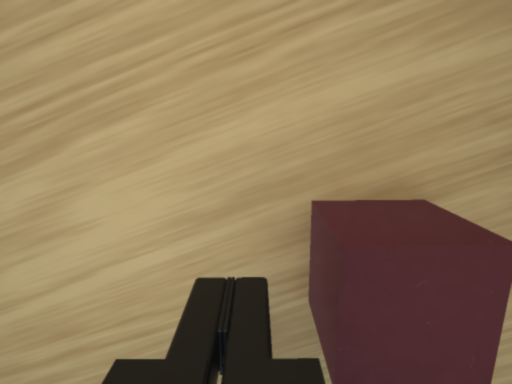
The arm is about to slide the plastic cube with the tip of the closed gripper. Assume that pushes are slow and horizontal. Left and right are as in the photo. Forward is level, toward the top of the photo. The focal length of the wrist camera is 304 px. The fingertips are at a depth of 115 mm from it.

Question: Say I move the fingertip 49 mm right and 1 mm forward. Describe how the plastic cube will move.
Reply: It slides along with almost no turn.

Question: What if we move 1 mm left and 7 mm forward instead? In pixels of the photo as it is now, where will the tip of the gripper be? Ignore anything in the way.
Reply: [229, 278]

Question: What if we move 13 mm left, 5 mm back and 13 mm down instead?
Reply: [204, 287]

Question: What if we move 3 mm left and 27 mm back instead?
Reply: [225, 355]
